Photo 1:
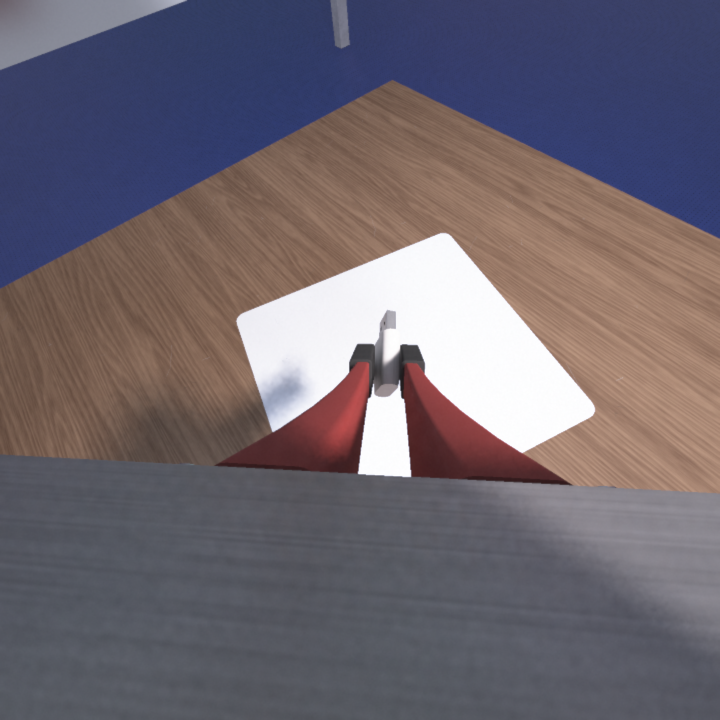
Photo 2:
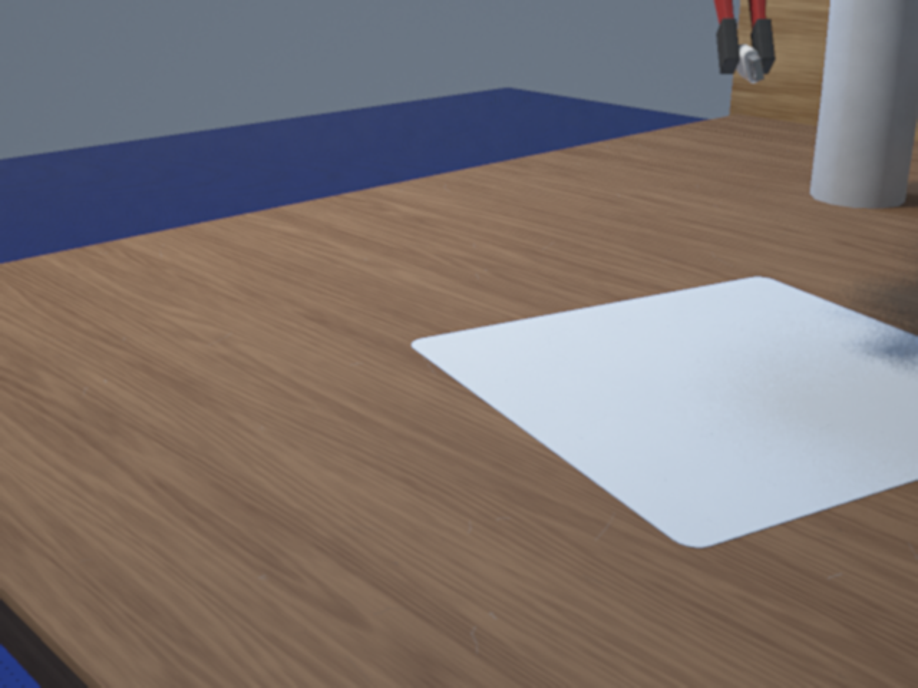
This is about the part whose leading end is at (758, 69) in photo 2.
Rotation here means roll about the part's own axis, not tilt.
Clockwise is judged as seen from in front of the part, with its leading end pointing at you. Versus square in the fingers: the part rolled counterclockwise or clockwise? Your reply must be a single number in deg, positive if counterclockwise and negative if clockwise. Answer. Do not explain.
18
